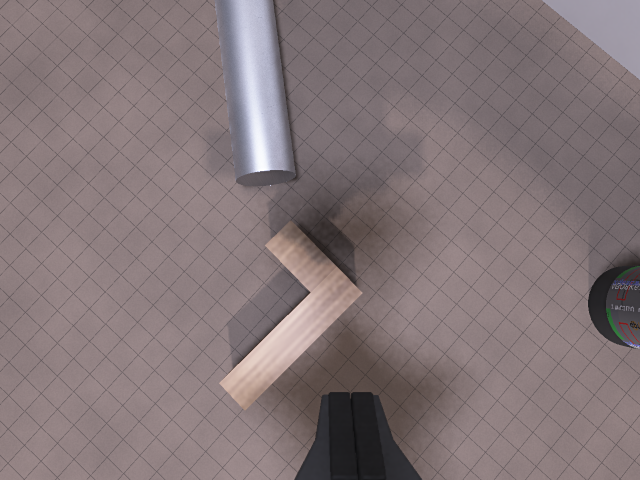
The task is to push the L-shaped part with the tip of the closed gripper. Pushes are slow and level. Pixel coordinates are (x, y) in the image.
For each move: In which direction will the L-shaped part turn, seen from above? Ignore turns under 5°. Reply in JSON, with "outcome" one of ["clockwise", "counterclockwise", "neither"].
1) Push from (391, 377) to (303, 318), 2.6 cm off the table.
{"outcome": "neither"}
